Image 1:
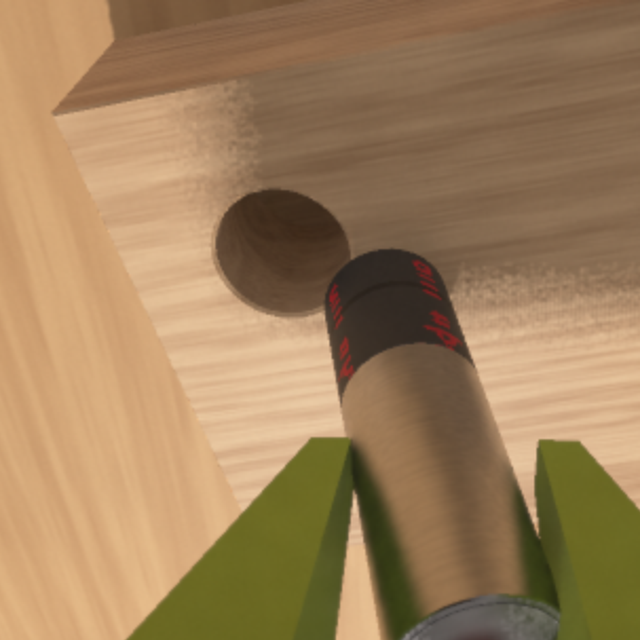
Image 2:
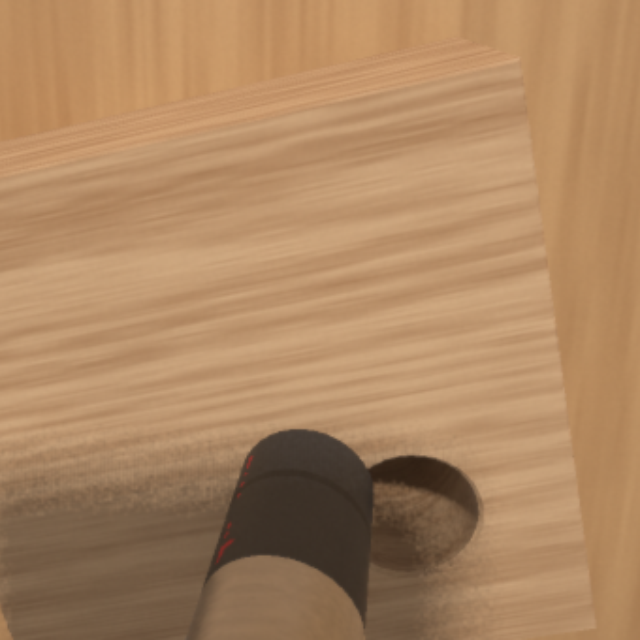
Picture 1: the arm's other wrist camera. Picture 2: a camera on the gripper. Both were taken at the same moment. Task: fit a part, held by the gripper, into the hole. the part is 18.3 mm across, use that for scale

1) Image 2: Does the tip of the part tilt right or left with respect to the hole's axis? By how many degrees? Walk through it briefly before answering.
Tip at [306, 485]
20 mm back along its center line: [285, 595]
If it were straight, that would be at [319, 598]
The difference has a component of 33.0 px left
At about 8.78 px/mm, that's 33.0 / 8.78 = 3.8 mm
Its rear end leans asin(3.8 / 20) = 11° that way, so its tip points right
Final answer: right, 11 degrees

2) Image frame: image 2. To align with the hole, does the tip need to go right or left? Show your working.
Tip at [306, 485], hole at [410, 517]
Gap along the axis ≈ 1.7 mm
Pushed straight in, it lands at [305, 478]
Its miss has a component of 94.4 px left
Scale that way ≈ 7.16 px/mm
Offset = 94.4 / 7.16 = 13.2 mm
Final answer: right

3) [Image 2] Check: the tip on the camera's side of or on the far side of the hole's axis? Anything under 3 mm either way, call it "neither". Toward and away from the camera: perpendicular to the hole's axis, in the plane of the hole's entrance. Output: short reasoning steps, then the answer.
Image 2: tip at [306, 485], hole at [410, 517]
Image 1: tip at [386, 304], hole at [283, 256]
Let g be the gap along the axis, d the offset away from image 2's camera, and s the offset to the right in image 2
s ≈ -13.2 mm
In image 2 it looks -6.8 mm out along the axis: 0.64 g + 0.77 d + 0.06 s = -6.8
In image 1 it looks 1.9 mm out along the axis: 0.5 g - 0.75 d + 0.44 s = 1.9
Solving: g = 1.7 mm, d = -9.2 mm
Final answer: camera's side
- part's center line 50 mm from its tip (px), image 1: [451, 547]
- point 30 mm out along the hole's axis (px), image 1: [248, 379]
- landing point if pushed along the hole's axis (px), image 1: [386, 298]

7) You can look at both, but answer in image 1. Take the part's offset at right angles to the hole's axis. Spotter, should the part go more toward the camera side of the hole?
Yes
